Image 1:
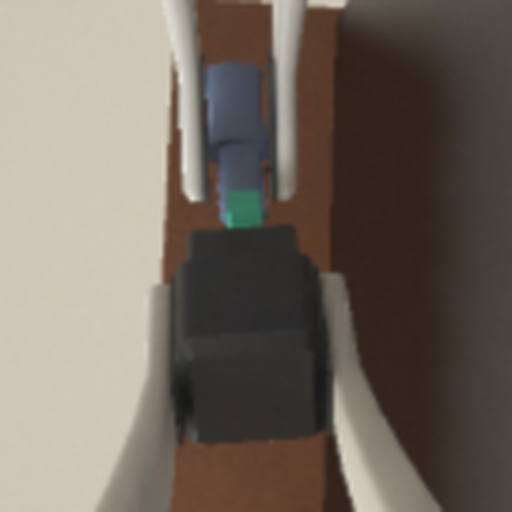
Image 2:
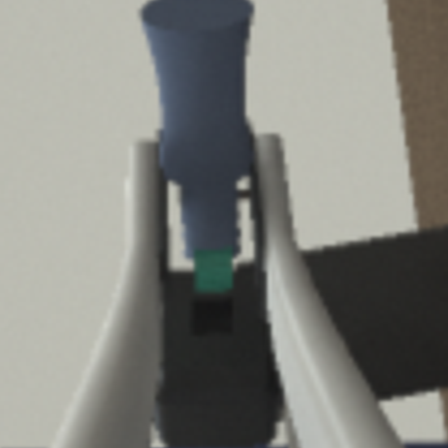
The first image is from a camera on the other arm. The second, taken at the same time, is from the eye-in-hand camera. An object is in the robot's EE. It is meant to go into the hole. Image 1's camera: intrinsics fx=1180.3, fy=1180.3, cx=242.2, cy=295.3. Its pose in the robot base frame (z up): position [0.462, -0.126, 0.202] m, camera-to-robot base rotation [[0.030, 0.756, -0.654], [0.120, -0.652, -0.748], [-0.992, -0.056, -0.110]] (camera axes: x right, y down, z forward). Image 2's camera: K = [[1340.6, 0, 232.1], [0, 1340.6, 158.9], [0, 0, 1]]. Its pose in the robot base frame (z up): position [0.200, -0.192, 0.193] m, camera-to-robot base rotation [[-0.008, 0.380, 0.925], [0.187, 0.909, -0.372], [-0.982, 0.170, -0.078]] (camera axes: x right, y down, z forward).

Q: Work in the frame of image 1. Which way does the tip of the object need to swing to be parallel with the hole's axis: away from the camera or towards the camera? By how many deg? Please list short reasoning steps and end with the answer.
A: Tip at [246, 239]
30 mm back along its center line: [237, 129]
If it were straight, that would be at [237, 127]
The difference has a component of 1.6 px away from the camera
At about 5.69 px/mm, that's 1.6 / 5.69 = 0.3 mm
Its rear end leans asin(0.3 / 30) = 1° that way, so its tip points towards the camera
Answer: 1° away
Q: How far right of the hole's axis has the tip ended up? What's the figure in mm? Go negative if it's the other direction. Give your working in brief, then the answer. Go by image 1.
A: Tip at [246, 239], hole at [244, 270]
Gap along the axis ≈ 8.6 mm
Pushed straight in, it lands at [248, 277]
Its miss has a component of 3.8 px right
Scale that way ≈ 7.82 px/mm
Offset = 3.8 / 7.82 = 0.5 mm
Answer: 0.5
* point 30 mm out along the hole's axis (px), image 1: [236, 150]
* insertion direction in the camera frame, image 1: [0.04, 0.61, -0.79]
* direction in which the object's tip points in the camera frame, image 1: [0.04, 0.60, -0.80]
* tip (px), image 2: [214, 275]
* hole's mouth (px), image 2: [212, 316]
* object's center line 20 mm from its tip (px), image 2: [208, 183]
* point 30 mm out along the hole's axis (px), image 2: [204, 186]
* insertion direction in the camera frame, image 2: [0.02, 0.55, 0.83]
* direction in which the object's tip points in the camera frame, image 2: [0.02, 0.56, 0.83]
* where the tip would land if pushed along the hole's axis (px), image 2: [216, 308]
